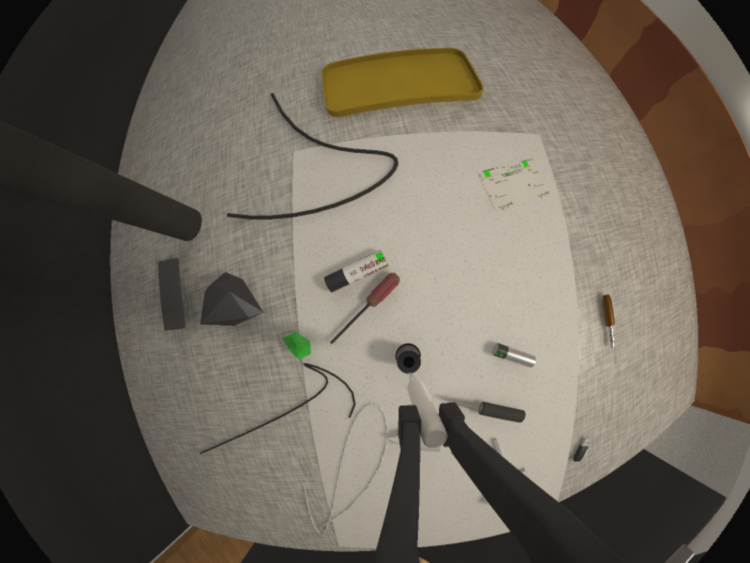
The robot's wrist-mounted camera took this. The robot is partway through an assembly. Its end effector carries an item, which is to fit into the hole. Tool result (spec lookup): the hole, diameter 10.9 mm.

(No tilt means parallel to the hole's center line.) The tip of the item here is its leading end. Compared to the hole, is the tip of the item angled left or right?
Left.
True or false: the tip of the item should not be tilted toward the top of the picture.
True
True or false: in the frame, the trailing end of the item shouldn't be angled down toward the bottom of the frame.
True
